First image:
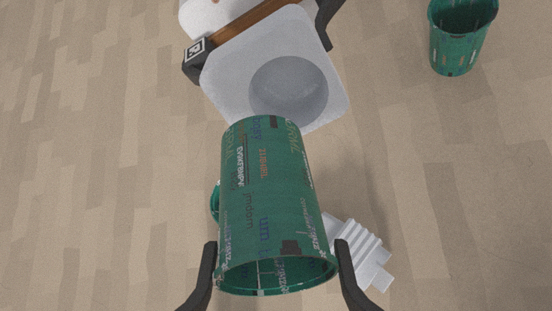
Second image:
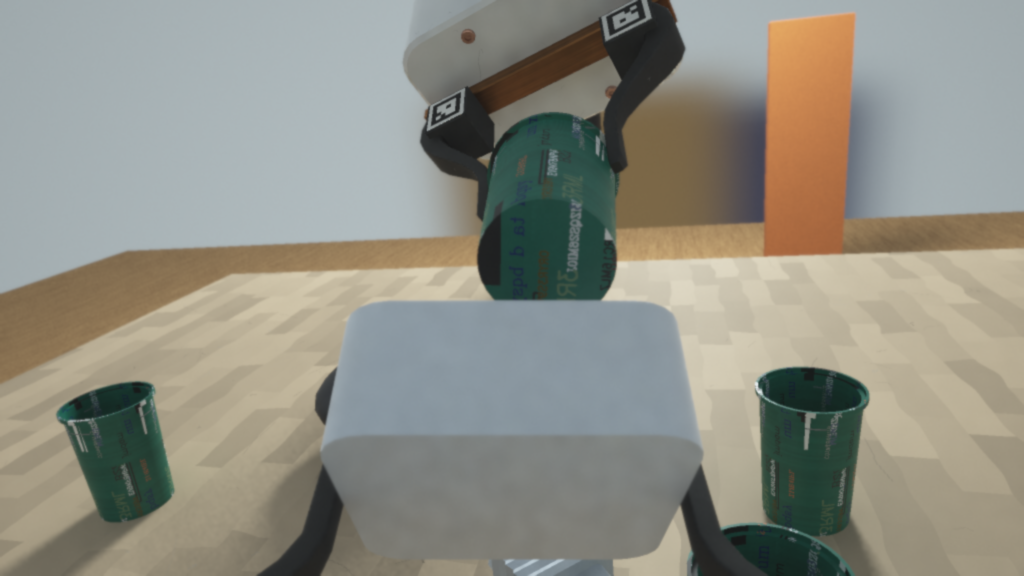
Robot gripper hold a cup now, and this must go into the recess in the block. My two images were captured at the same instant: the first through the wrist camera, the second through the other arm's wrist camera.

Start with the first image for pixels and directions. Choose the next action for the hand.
Swing the cup's back end 5° left and 19° to the near side, pivoting on its leading end. Shift the cup 0.012 m right and 0.004 m to the near side. Then guide it straight in.
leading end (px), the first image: (261, 142)
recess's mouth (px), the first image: (288, 95)
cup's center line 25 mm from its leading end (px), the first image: (267, 196)
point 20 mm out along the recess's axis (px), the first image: (290, 115)
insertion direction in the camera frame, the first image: [-0.01, -0.57, 0.82]
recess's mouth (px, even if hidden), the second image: (487, 393)
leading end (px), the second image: (546, 263)
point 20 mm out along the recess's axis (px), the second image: (490, 314)
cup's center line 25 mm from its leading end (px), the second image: (549, 218)
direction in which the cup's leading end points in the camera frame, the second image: [-0.08, 0.51, -0.86]
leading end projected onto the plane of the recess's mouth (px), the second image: (551, 387)
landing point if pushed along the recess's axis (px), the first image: (263, 104)
